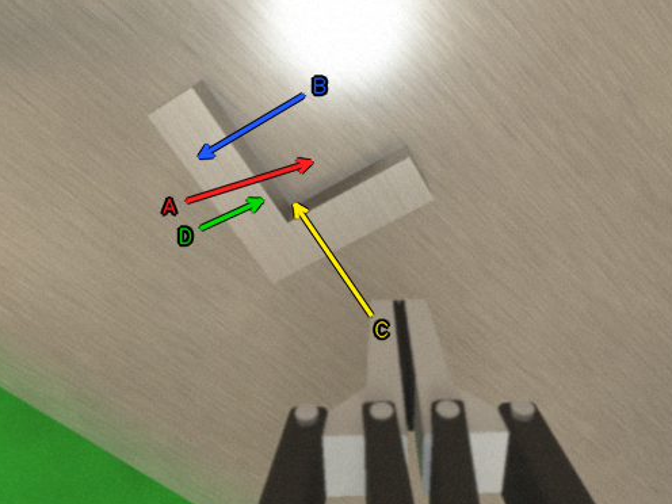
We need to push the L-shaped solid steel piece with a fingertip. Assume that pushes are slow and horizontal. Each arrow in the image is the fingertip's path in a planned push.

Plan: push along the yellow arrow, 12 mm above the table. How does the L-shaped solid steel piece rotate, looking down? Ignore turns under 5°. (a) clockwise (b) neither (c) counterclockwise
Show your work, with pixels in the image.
The push goes from [370, 314] to [295, 204].
In the image, it goes mostly up.
The center of mass is at [288, 193].
The push's line passes through the center of mass.
Pushing up, through the center of mass, slides it with almost no turn.
Answer: b
